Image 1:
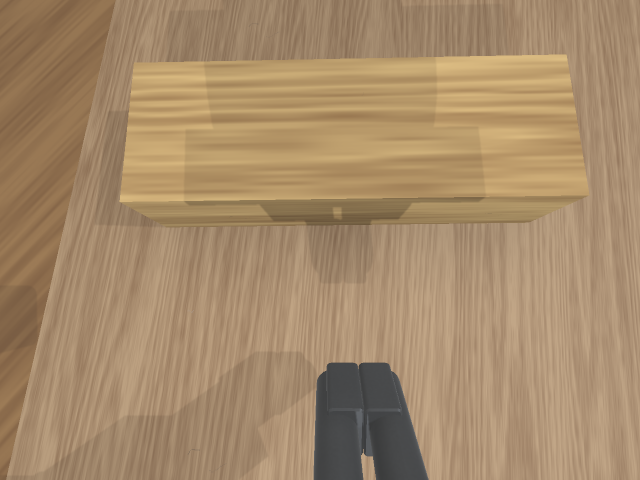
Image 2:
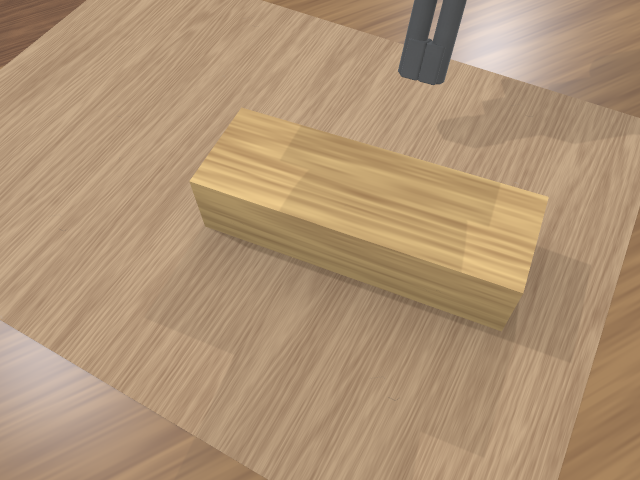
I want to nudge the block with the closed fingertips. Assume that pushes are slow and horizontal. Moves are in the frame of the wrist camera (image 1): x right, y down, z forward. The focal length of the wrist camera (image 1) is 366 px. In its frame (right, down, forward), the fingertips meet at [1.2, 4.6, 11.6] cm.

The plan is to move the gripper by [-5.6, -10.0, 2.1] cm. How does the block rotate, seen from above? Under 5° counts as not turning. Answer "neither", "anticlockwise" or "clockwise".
clockwise

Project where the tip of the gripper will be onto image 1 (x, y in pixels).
[202, 94]

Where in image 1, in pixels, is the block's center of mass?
[347, 149]

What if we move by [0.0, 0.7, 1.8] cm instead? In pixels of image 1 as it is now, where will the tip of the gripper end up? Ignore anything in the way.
[352, 383]

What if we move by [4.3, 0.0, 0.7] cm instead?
[481, 375]

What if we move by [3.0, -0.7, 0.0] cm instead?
[451, 362]
